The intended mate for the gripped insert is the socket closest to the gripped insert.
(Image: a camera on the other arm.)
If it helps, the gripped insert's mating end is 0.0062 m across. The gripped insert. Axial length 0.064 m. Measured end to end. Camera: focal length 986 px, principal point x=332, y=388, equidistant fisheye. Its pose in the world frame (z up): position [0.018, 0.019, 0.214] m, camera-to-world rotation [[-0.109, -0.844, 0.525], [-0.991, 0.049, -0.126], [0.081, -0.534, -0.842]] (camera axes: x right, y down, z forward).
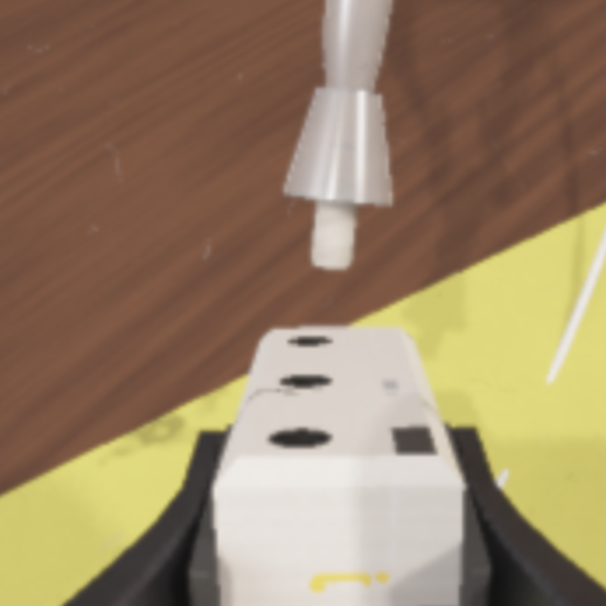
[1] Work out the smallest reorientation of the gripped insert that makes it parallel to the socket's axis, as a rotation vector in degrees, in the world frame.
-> [-5, -1, 5]
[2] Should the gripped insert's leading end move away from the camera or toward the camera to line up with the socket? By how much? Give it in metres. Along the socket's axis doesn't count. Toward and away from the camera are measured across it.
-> Hard to tell from this view: somewhere between 0.0130 m toward and 0.0020 m toward. I'd look again from closer, or from another side.
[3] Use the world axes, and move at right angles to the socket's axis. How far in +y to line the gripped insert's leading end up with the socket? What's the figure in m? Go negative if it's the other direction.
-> 0.0041
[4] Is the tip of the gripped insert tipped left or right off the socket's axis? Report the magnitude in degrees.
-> left, 7°
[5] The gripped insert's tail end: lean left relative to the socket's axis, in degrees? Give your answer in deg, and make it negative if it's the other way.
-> -7
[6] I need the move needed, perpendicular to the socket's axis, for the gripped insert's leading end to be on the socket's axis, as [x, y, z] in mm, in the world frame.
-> [-4.5, 4.1, 4.1]
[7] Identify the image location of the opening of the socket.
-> x=310, y=341
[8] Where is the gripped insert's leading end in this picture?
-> x=330, y=265
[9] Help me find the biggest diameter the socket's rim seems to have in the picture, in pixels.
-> 46 px
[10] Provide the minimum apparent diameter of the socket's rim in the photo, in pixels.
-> 10 px
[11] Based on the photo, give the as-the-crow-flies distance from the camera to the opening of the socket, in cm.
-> 15.0 cm
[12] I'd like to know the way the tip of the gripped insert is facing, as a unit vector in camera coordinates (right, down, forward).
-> [-0.10, 0.97, 0.23]
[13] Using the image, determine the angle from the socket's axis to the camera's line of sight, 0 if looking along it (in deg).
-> 77°
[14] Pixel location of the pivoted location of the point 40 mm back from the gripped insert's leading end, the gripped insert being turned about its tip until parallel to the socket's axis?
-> x=327, y=10
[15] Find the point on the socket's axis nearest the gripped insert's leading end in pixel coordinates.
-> x=308, y=272
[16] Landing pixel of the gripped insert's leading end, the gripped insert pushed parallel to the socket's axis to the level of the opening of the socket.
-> x=331, y=331
